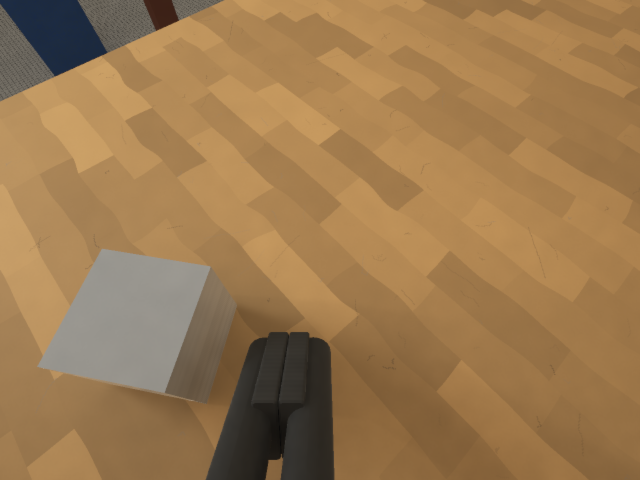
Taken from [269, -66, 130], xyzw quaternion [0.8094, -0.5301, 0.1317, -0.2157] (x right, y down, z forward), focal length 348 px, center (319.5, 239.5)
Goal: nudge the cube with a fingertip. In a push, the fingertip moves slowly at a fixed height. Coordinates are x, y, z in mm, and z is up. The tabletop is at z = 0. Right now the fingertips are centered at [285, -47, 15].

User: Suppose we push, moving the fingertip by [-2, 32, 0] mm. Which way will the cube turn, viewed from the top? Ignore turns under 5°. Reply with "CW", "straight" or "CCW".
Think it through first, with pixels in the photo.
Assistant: The push goes from [290, 356] to [202, 322].
In the photo, it goes mostly left.
The center of mass is at [156, 329]. Projected to the push's height, it's at [160, 332].
The push's line passes above the center of mass.
Pushing left, above the center of mass, turns it counterclockwise.
Answer: CCW

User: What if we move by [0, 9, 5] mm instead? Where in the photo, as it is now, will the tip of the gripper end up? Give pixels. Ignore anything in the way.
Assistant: [263, 341]

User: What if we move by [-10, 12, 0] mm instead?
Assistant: [241, 370]
